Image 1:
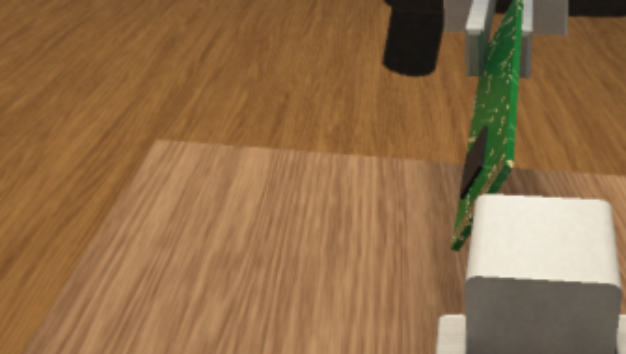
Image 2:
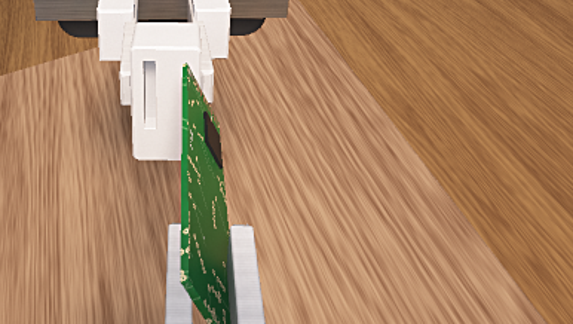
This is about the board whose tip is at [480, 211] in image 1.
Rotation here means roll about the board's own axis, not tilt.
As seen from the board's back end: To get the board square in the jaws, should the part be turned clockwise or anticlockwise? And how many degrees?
25° clockwise

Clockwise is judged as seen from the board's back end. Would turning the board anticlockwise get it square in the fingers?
No

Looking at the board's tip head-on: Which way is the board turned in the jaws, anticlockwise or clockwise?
Clockwise
